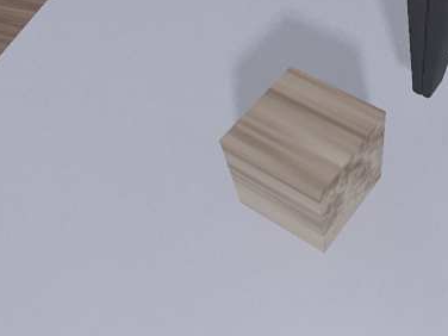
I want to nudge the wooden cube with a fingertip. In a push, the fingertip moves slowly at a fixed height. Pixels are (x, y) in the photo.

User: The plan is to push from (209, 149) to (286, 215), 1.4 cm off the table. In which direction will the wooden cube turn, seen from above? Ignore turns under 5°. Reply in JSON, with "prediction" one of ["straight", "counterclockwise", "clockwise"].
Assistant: {"prediction": "counterclockwise"}
